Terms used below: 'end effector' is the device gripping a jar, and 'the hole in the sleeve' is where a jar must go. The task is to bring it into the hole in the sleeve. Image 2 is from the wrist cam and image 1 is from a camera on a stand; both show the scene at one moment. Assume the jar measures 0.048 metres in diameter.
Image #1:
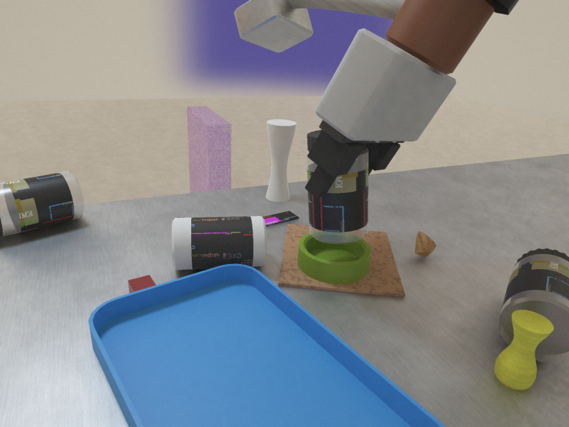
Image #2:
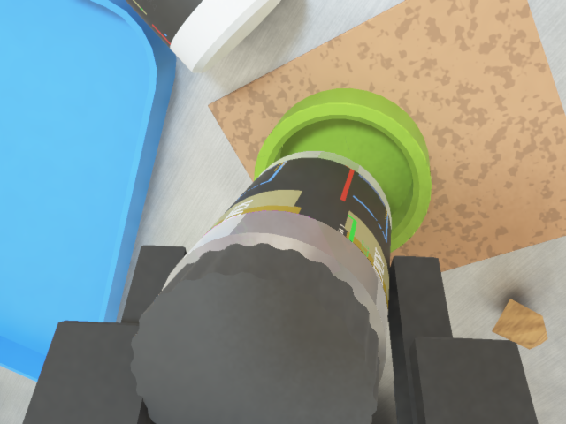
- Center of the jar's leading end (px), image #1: (338, 233)
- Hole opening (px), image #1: (334, 245)
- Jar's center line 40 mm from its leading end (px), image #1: (337, 187)
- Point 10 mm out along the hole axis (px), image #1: (336, 235)
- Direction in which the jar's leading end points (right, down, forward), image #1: [0.06, 0.94, 0.34]
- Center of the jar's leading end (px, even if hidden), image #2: (317, 220)
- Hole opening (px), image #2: (339, 189)
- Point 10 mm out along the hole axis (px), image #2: (335, 202)
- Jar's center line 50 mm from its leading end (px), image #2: (285, 295)
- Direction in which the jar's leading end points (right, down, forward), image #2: [0.21, -0.34, 0.92]
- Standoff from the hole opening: 15.5 mm
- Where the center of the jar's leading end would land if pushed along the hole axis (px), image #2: (324, 199)
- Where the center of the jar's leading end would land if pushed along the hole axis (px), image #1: (336, 249)

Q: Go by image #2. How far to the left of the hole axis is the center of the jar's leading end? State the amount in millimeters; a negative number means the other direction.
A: 4.1

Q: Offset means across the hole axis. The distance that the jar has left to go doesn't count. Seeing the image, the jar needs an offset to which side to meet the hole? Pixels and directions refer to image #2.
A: The right

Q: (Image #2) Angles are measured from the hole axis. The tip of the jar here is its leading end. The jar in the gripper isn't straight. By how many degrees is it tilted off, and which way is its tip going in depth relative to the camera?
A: 8°, tip away from the camera

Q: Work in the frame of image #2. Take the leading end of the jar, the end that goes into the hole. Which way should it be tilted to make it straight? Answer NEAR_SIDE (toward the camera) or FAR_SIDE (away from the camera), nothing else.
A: NEAR_SIDE

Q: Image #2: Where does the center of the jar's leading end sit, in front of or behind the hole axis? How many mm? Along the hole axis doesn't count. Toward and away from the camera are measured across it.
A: Behind, 5.4 mm
